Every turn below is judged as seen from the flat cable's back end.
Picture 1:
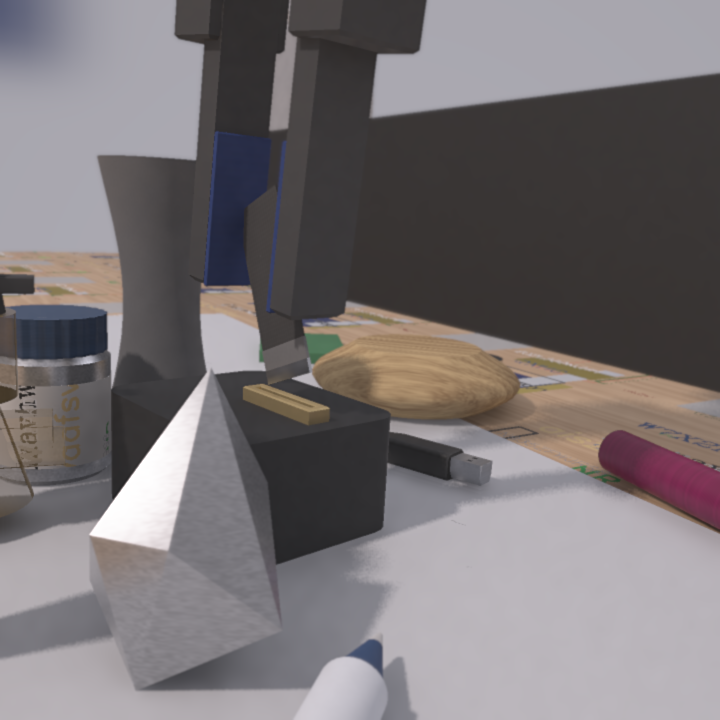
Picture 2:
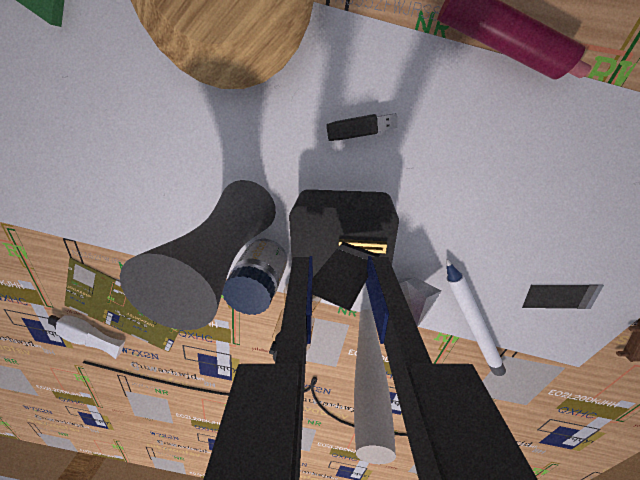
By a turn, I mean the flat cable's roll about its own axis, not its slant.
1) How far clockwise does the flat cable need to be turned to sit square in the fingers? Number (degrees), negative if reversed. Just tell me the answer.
-7
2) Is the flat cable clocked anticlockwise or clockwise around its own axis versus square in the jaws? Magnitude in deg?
clockwise, 7°
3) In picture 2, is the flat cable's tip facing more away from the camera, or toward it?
away
